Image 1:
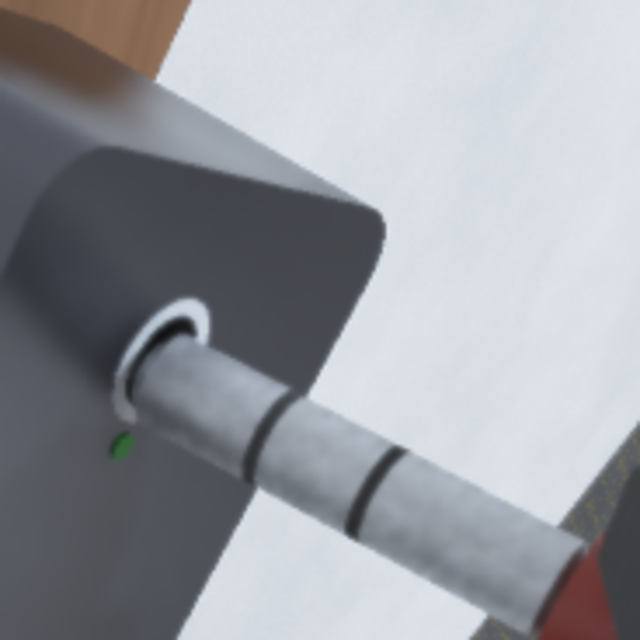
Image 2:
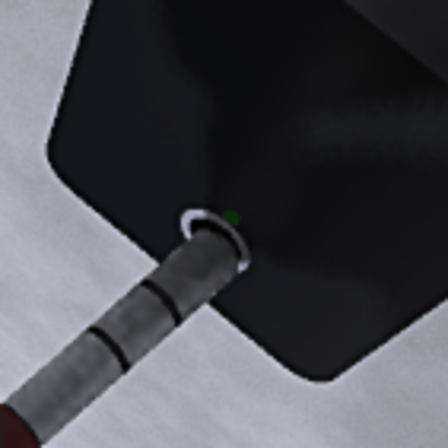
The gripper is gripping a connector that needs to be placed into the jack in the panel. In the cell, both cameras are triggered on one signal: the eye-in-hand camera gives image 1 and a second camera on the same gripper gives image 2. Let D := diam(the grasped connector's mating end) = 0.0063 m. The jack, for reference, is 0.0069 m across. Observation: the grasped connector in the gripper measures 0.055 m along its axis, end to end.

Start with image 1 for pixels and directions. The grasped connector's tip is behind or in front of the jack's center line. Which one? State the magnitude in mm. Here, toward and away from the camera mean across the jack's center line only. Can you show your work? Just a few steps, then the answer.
Image 1: leading end at (152, 373), jack at (161, 361)
Image 2: leading end at (222, 248), jack at (215, 240)
Let g be the gap along the axis, d the offset away from image 1's camera, and s the offset downward in image 1
s ≈ 1.0 mm
In image 1 it looks 0.0 mm out along the axis: 0.88 g + 0.48 d = 0.0
In image 2 it looks 1.1 mm across the axis (right is positive): -0.97 d + 0.23 s = 1.1
Solving: g = 0.5 mm, d = -0.9 mm
Answer: in front, 0.9 mm
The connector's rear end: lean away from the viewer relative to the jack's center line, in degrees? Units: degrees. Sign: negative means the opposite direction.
6
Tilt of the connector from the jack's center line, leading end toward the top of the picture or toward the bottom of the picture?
down
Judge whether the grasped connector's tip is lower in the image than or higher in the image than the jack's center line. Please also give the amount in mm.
lower, 1.0 mm
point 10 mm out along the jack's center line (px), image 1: (277, 440)
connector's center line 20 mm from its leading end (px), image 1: (423, 518)
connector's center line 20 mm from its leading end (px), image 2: (84, 369)
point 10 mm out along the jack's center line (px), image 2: (157, 307)
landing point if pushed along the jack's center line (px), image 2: (225, 245)
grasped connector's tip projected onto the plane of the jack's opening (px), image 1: (146, 370)
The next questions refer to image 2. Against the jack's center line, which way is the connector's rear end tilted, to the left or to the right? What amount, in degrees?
left, 7°
